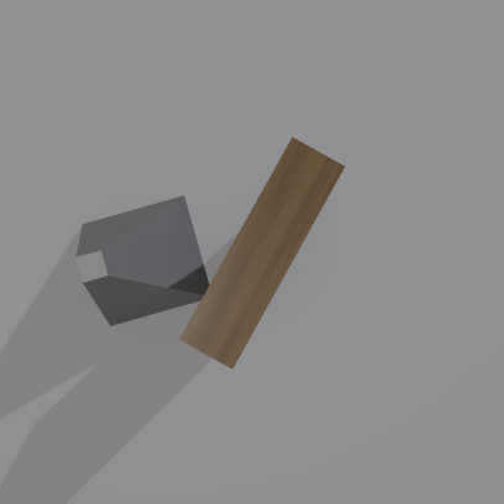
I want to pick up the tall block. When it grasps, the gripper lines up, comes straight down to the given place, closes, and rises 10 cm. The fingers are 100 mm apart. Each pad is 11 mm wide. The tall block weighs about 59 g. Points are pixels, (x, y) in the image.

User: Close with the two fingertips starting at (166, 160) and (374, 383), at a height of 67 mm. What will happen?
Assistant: It's held firmly, and lifts cleanly.
